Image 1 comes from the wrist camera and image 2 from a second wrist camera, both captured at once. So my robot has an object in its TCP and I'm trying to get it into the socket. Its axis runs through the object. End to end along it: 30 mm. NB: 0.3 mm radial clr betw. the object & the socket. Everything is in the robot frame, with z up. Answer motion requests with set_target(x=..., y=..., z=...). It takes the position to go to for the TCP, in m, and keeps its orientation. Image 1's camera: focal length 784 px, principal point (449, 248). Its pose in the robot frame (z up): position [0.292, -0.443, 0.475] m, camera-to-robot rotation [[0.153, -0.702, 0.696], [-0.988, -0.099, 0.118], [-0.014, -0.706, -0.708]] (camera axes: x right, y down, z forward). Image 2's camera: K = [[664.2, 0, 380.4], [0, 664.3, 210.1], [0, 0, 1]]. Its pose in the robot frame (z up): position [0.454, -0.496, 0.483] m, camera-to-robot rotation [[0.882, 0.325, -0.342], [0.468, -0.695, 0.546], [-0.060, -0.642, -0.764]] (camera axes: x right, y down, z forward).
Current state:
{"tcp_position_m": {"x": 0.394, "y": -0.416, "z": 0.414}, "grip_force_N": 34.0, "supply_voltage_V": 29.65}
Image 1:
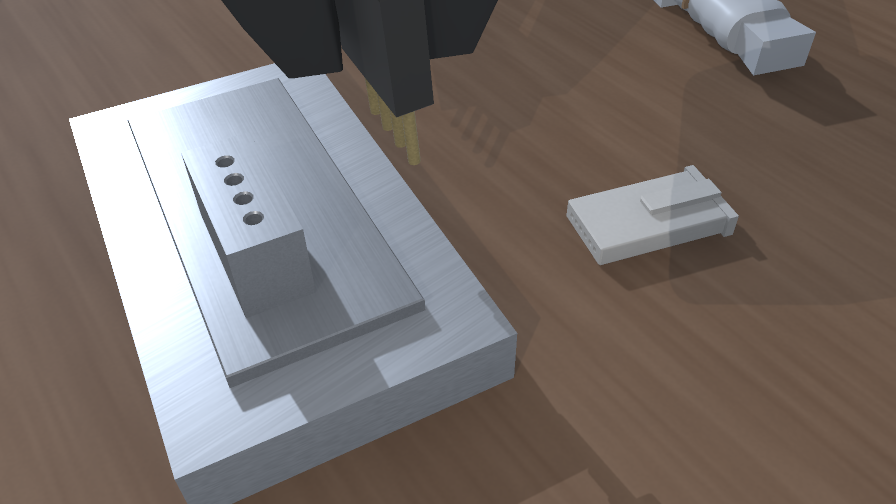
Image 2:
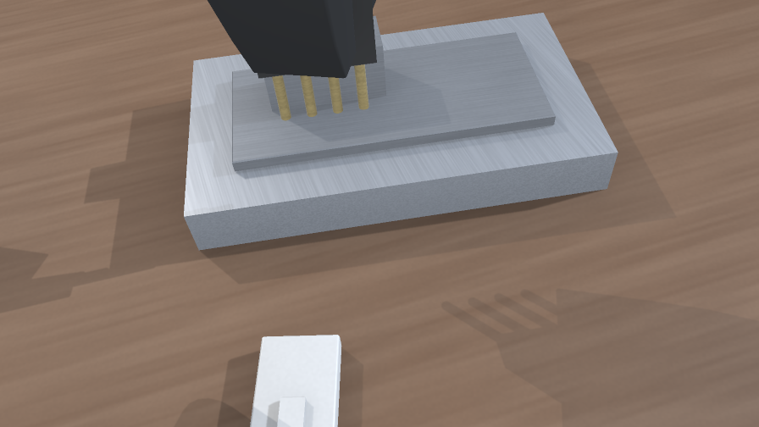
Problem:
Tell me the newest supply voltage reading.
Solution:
29.65 V
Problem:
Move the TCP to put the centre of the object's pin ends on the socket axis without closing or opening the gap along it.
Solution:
set_target(x=0.379, y=-0.394, z=0.414)
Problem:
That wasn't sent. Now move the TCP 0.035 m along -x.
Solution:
set_target(x=0.359, y=-0.416, z=0.414)
